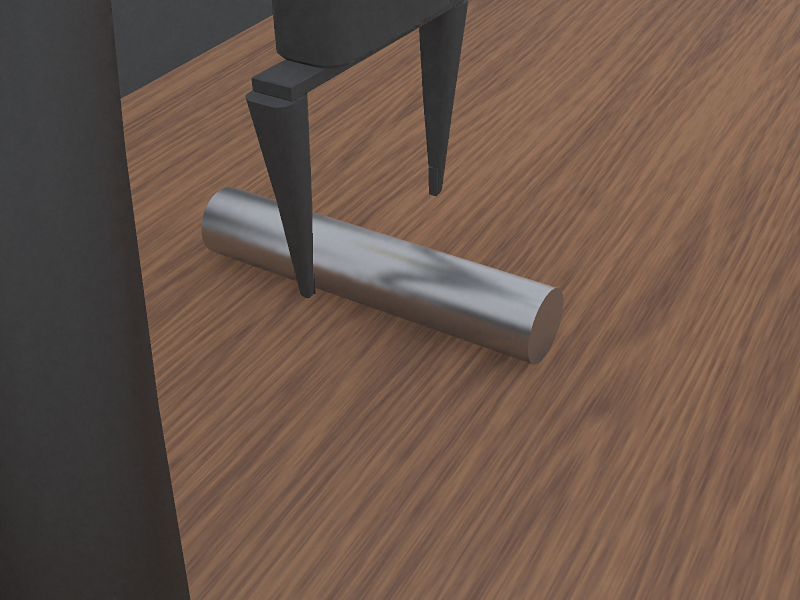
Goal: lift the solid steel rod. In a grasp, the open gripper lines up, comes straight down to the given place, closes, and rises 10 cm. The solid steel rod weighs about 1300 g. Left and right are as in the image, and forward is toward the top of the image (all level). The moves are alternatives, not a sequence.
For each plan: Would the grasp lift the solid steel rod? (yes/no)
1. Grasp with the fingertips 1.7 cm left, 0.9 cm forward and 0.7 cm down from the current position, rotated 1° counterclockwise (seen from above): no
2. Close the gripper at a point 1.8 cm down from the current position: yes
